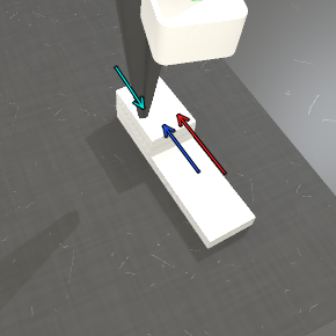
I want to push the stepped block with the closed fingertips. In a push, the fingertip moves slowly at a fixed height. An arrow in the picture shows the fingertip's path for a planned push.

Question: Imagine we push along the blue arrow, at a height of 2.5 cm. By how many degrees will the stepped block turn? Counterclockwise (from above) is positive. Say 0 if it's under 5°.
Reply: 0
